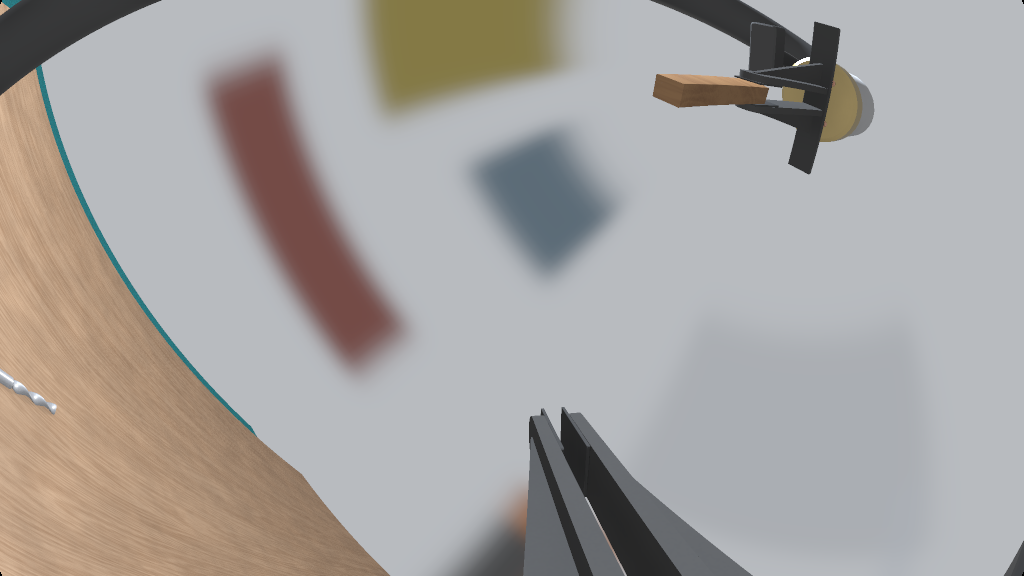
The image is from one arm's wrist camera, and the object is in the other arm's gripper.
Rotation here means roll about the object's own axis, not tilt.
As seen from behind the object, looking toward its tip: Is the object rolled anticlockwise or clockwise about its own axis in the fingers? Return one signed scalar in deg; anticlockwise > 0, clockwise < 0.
+7
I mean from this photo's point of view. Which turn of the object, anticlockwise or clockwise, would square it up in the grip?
Anticlockwise
